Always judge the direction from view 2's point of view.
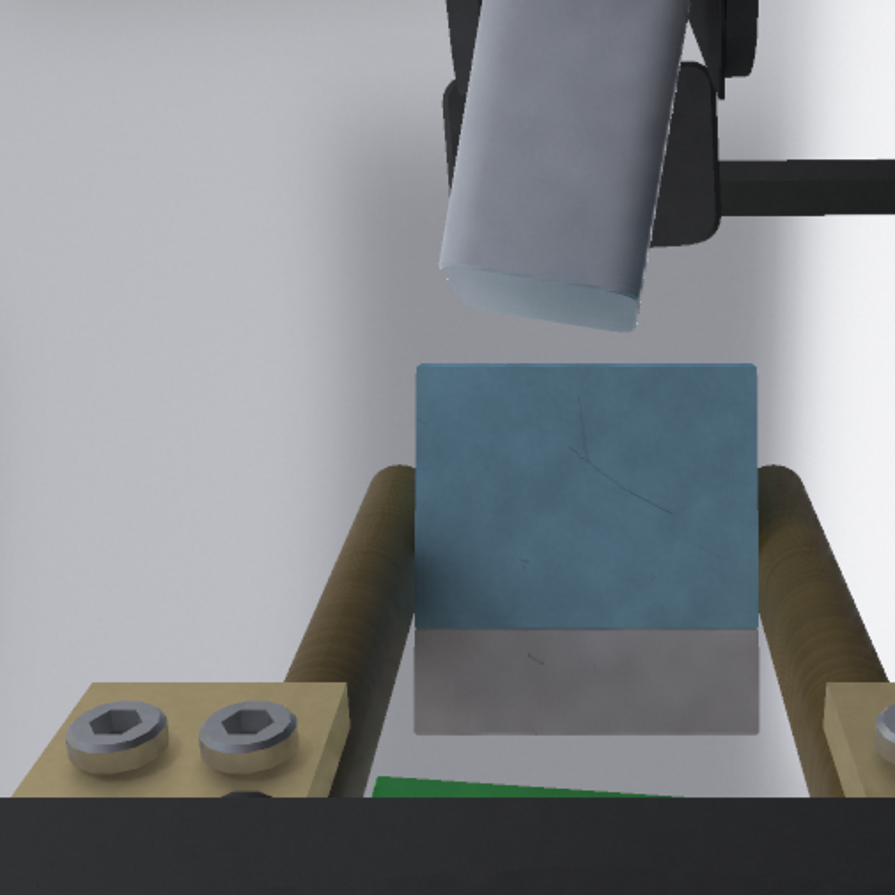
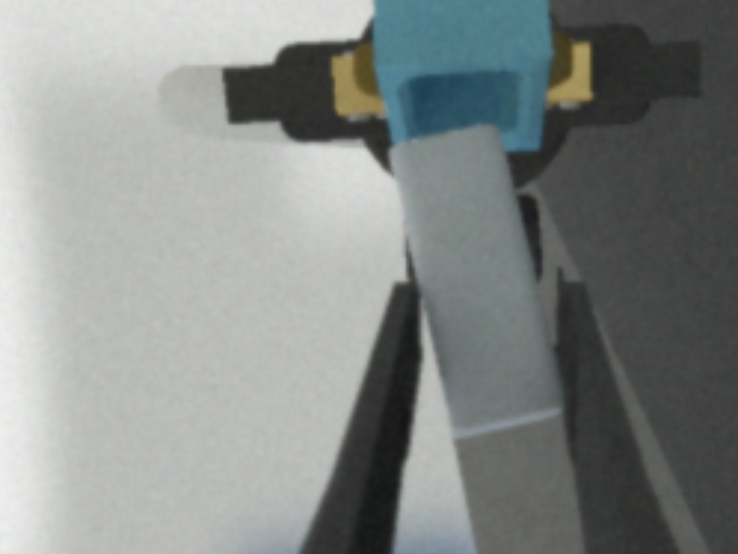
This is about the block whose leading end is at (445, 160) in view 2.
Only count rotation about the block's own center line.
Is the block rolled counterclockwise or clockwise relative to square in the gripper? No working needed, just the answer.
Clockwise
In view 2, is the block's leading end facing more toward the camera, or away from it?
Away
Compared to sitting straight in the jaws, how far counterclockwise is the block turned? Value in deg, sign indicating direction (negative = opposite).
-2
